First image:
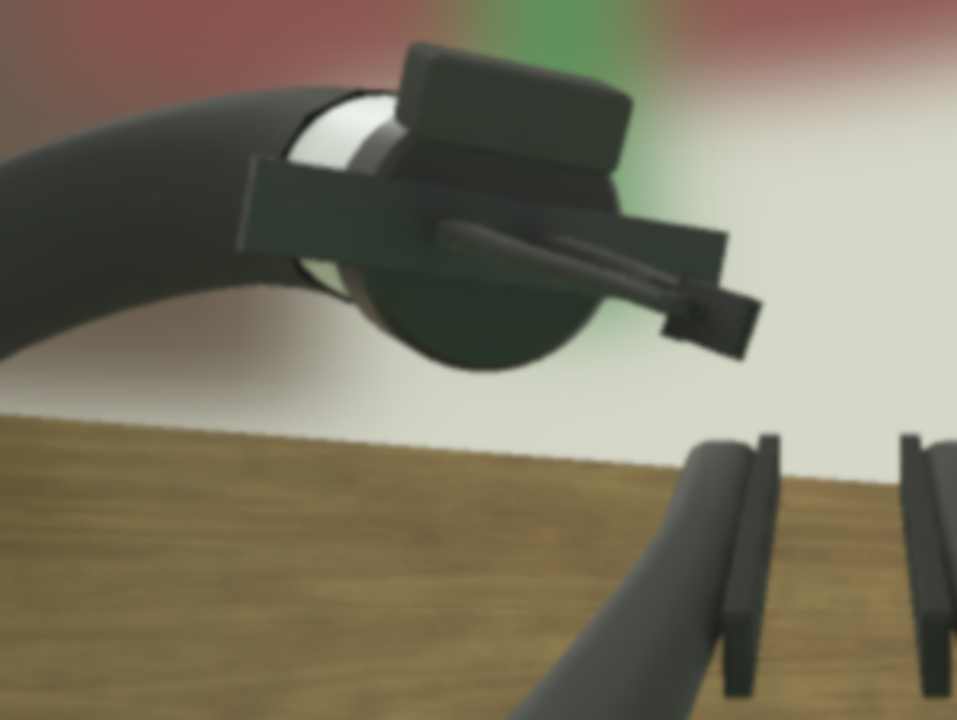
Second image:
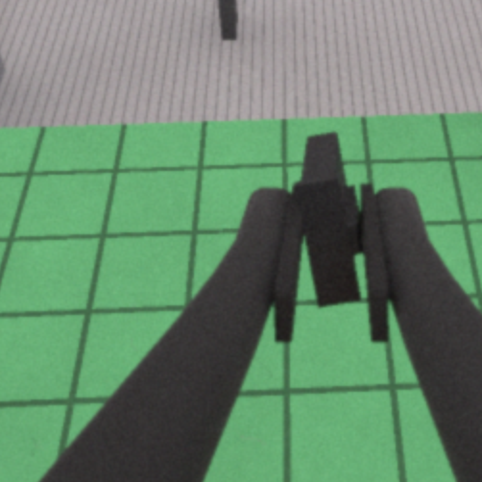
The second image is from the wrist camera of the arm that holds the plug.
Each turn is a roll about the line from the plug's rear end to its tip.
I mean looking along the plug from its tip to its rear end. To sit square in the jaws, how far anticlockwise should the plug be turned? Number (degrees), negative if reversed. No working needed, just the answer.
+10.3

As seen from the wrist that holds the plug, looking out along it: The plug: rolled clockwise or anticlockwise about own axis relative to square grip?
anticlockwise

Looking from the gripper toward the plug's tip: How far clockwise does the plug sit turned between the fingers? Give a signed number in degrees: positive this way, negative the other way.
-10.3
